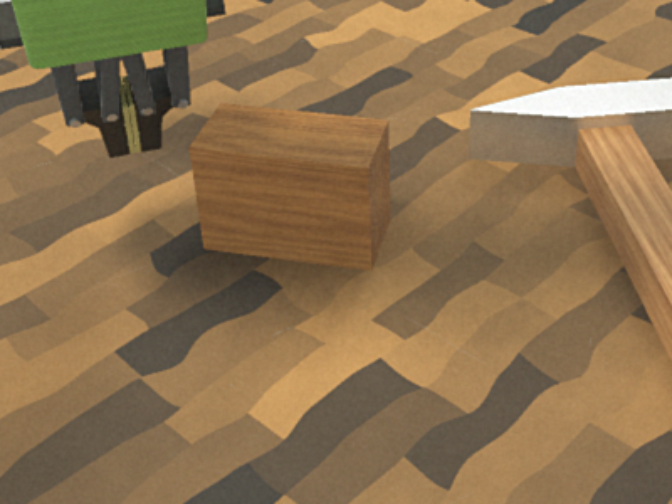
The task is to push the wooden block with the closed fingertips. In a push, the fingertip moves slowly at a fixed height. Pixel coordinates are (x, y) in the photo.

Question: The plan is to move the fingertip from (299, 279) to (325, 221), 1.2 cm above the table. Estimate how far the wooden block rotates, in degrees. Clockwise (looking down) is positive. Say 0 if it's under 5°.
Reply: -30

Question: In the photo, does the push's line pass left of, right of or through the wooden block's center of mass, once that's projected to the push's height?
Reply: Right of it

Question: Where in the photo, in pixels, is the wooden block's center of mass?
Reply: (294, 185)
